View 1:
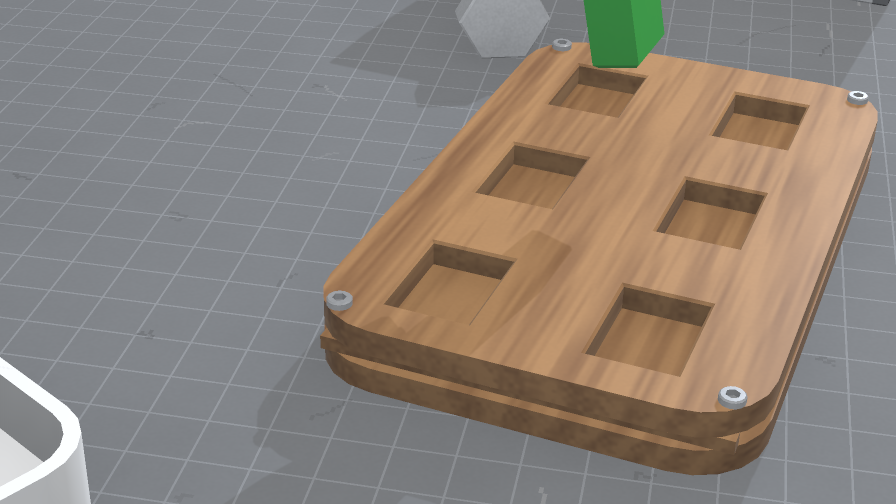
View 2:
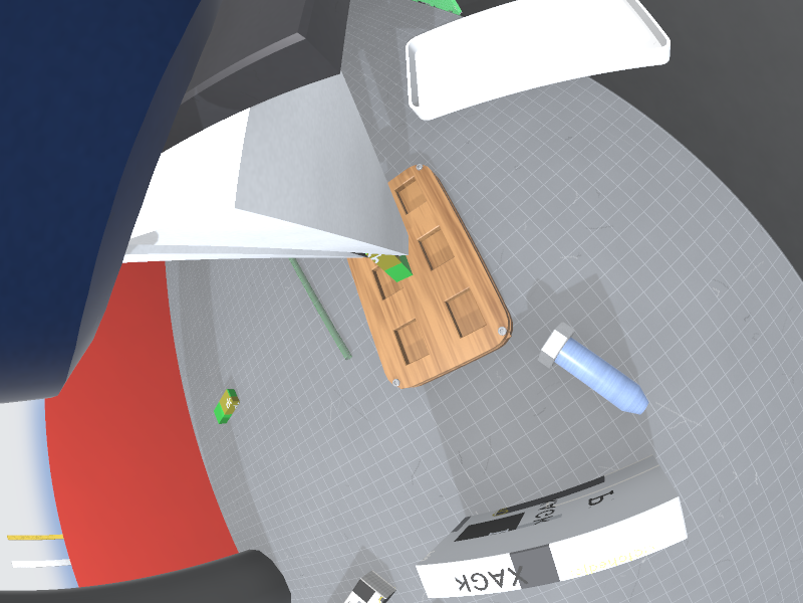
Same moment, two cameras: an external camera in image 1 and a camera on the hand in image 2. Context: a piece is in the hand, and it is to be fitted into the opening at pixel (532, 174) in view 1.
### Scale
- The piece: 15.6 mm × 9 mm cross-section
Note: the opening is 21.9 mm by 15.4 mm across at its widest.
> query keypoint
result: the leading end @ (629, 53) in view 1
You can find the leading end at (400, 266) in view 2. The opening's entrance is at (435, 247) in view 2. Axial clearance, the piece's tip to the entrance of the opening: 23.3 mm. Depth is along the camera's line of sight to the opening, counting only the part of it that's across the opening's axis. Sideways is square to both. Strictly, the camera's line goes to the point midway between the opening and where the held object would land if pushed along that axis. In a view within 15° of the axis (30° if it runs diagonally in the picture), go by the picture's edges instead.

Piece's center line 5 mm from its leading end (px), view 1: (626, 29)

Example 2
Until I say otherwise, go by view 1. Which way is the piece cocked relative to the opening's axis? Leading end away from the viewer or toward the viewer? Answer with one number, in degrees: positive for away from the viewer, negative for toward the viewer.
-3

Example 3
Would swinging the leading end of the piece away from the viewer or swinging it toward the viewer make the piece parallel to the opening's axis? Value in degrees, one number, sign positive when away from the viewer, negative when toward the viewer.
3

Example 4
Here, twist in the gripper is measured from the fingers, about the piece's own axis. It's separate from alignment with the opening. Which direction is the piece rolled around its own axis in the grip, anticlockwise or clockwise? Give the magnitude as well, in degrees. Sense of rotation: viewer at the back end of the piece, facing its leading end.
24 deg anticlockwise
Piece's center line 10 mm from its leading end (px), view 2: (393, 258)
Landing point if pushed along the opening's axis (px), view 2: (421, 276)
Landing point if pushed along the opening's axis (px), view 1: (619, 163)
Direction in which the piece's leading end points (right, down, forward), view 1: [0.17, 0.87, 0.45]
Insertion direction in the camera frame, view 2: [0.51, 0.17, 0.84]
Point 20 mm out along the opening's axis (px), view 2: (418, 236)

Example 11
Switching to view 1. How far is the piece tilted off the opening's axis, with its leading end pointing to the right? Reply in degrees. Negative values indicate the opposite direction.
11
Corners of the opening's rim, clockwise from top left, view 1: (514, 142), (587, 157), (551, 207), (474, 191)

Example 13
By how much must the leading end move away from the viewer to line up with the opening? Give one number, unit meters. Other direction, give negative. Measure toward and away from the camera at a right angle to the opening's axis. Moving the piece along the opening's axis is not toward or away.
-0.0069
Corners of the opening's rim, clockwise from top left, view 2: (417, 239), (438, 225), (453, 256), (431, 270)

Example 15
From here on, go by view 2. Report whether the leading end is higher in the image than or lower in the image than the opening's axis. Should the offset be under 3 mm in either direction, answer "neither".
Lower

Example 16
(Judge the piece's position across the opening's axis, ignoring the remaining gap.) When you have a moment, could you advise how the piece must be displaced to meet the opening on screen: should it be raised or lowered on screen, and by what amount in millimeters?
Raised, 18.1 mm
